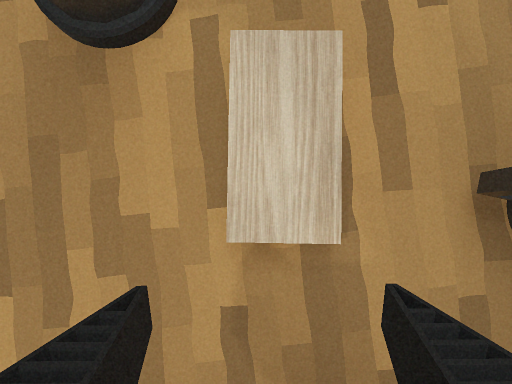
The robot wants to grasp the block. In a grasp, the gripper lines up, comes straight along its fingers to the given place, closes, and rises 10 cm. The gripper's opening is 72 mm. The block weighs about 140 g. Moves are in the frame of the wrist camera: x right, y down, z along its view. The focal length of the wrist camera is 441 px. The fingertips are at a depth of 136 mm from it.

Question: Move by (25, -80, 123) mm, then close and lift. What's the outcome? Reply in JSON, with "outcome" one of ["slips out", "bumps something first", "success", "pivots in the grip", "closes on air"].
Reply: {"outcome": "bumps something first"}

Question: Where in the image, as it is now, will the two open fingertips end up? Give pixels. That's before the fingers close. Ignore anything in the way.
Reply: (241, 116) and (364, 114)

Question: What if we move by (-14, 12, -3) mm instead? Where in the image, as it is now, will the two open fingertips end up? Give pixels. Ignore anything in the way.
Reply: (100, 348) and (338, 347)

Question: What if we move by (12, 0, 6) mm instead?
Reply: (190, 301) and (413, 300)

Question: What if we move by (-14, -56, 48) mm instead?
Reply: (142, 143) and (315, 141)
